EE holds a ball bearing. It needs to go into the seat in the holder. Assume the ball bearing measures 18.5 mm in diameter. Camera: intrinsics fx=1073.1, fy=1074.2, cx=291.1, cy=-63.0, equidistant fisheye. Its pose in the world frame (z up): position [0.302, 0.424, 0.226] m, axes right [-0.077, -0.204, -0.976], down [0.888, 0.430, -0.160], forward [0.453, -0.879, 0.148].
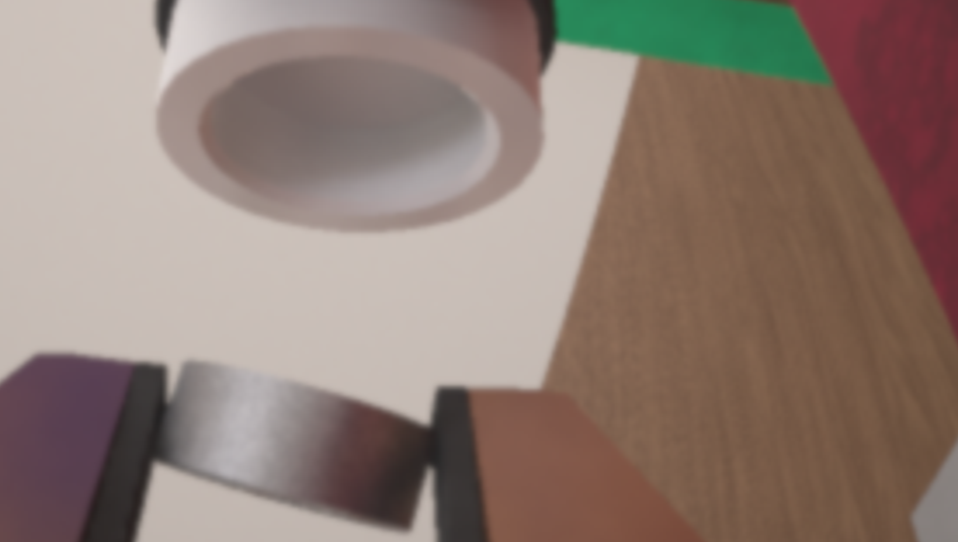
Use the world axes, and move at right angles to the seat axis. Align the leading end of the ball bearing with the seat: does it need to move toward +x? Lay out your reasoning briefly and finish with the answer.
Move to the right ≈ 1.3 mm, along [-0.05, -0.13, -0.99]
Move further from the camera ≈ -11.2 mm, along [0.93, -0.36, 0.00]
x: 1.3 × -0.05 + -11.2 × 0.93 = -10.5 mm
Answer: no
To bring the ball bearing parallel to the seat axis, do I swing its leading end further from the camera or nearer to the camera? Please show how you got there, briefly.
If it were straight, the ball bearing would be seen about 72° from end-on
It's seen about 84° from end-on
Its back end leans 84 - 72 = 12° further from the camera, so its leading end points nearer to the camera
Answer: further
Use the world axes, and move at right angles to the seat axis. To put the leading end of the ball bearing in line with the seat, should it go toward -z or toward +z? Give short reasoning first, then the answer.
Move to the right ≈ 1.3 mm, along [-0.05, -0.13, -0.99]
Move further from the camera ≈ -11.2 mm, along [0.93, -0.36, 0.00]
z: 1.3 × -0.99 + -11.2 × 0.0 = -1.3 mm
Answer: -z
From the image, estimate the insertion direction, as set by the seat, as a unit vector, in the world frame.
[-0.36, -0.92, 0.13]
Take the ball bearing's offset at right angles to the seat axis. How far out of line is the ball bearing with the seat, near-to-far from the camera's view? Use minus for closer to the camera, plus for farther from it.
+11.2 mm
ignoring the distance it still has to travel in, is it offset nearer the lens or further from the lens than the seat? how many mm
further from the lens, 11.2 mm
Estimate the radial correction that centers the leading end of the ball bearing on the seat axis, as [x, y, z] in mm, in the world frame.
[-10.5, 3.9, -1.3]
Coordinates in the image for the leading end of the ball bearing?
(309, 402)
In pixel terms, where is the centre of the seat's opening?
(348, 144)
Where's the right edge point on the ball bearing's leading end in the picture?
(437, 435)
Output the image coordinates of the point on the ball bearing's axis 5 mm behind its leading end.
(289, 469)
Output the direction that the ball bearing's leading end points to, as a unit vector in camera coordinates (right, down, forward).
[0.28, -0.82, 0.50]
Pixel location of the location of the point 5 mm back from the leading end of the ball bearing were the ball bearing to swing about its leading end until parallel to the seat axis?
(303, 470)
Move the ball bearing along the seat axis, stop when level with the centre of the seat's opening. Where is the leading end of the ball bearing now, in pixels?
(324, 219)
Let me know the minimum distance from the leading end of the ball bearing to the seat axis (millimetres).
11.2
